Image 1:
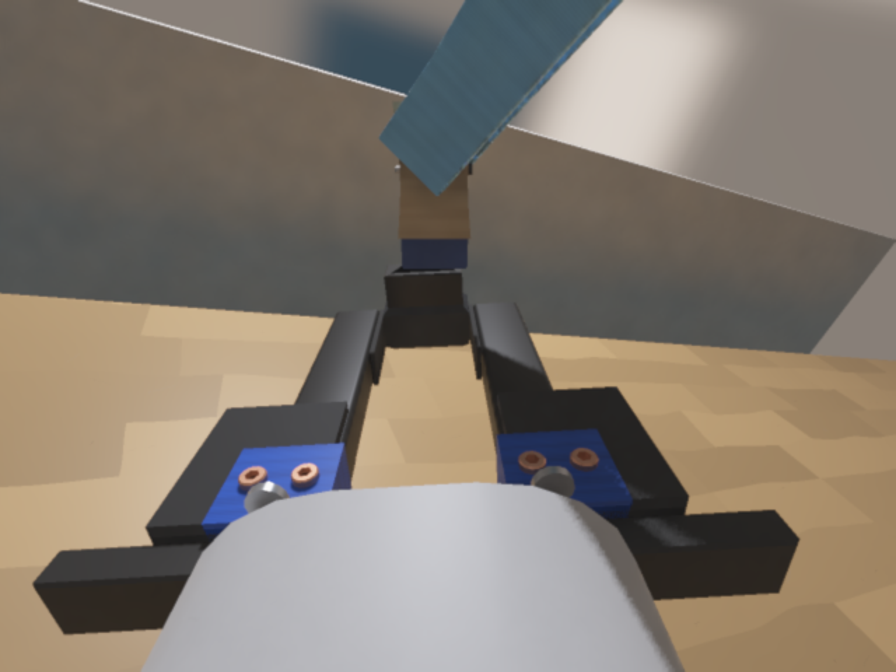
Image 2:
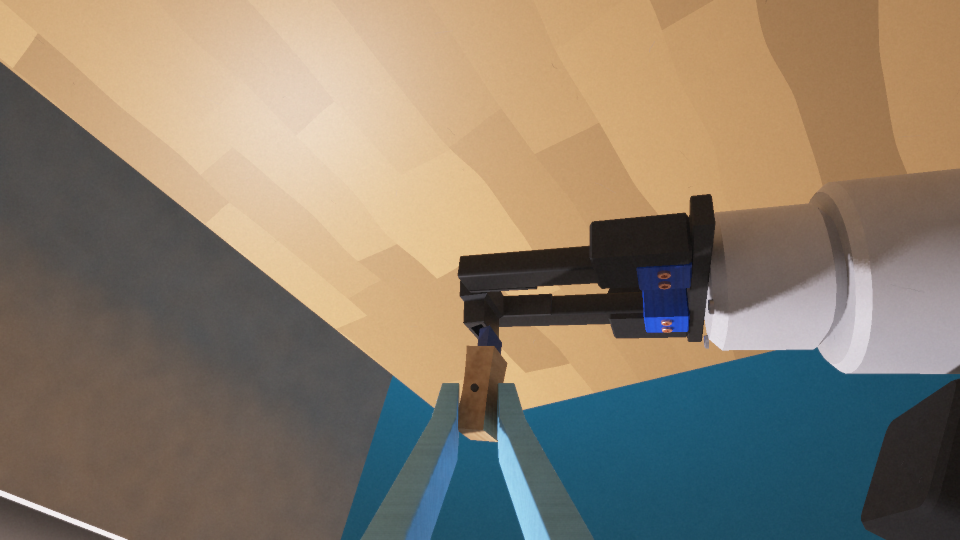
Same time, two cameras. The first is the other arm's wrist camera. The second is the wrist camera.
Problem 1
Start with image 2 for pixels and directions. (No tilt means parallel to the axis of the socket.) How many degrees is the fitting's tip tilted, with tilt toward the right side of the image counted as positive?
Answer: 7°

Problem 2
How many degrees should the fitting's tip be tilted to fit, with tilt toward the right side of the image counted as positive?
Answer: -7°
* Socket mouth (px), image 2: (481, 332)
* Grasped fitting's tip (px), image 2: (490, 334)
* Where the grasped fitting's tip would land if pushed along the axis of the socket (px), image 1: (435, 274)
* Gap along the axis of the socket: 2.4 mm
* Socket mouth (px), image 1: (423, 268)
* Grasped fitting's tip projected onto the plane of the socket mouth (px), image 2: (490, 328)

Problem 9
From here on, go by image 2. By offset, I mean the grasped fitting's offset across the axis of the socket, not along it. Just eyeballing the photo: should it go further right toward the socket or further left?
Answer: It should go further left.

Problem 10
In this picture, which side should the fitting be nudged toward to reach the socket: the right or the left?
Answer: It should be nudged toward the left.
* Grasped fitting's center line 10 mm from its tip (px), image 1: (434, 229)
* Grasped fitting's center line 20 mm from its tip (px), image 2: (483, 382)
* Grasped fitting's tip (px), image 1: (434, 266)

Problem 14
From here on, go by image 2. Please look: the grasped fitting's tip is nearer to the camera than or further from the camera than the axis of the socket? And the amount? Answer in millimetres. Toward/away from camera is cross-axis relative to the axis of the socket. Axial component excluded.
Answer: Nearer, 4.8 mm
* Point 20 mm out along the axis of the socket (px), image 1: (417, 196)
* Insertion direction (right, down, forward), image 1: [0.05, 0.86, 0.51]
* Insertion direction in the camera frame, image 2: [0.02, -0.88, 0.47]
